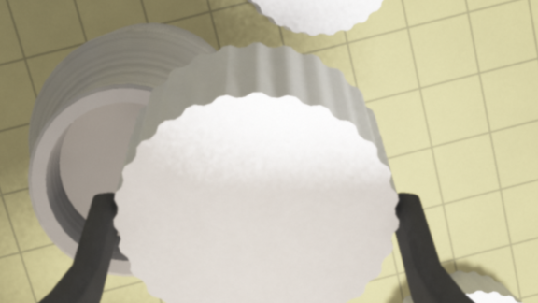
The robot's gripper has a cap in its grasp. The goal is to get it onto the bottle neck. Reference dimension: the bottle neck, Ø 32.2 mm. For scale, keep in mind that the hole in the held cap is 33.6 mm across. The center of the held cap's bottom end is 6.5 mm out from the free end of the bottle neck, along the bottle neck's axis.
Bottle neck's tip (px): x=127, y=183
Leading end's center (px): x=256, y=162
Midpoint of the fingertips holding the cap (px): x=256, y=206
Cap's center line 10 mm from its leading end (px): x=256, y=195
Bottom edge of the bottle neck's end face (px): x=130, y=273
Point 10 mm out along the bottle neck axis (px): x=122, y=197
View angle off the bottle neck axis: 13 degrees
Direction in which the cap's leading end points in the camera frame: [0.00, -0.51, 0.86]
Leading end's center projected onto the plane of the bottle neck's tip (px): x=253, y=155

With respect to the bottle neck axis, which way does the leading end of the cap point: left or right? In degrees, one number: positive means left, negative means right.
-4

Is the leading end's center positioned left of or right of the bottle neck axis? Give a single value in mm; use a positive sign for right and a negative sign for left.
+20

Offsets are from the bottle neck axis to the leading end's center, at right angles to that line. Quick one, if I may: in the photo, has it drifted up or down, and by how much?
Up, 4 mm

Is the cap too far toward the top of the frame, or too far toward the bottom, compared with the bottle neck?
Too far toward the top

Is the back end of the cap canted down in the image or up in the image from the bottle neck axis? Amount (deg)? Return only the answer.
18 degrees down
